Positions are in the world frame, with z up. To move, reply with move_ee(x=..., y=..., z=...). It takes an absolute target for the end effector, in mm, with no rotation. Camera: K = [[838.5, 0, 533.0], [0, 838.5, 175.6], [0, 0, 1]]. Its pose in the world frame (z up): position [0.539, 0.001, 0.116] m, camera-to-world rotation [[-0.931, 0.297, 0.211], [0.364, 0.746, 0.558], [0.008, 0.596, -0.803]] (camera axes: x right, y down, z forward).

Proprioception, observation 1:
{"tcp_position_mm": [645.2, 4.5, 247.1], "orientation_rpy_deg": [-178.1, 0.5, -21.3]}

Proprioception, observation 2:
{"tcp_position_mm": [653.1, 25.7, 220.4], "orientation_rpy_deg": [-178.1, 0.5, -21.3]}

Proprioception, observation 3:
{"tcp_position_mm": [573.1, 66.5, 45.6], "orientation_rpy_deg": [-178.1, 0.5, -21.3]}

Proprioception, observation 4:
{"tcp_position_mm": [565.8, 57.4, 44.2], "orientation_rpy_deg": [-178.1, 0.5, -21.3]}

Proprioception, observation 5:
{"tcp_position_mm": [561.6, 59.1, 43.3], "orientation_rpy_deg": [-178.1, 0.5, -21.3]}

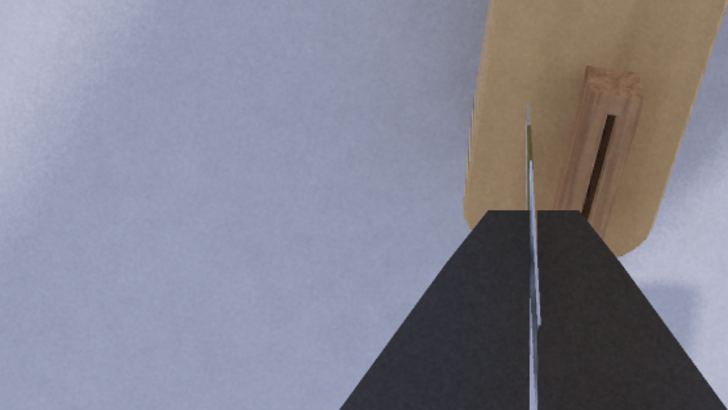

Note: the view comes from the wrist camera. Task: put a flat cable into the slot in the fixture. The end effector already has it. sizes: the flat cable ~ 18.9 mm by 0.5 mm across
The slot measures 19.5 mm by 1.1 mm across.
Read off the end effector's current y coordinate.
59.1 mm
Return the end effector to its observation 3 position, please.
move_ee(x=573.1, y=66.5, z=45.6)
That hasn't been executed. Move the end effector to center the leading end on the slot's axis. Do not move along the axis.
move_ee(x=555.1, y=66.0, z=43.3)
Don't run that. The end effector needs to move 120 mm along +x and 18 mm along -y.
move_ee(x=681.6, y=41.1, z=43.3)
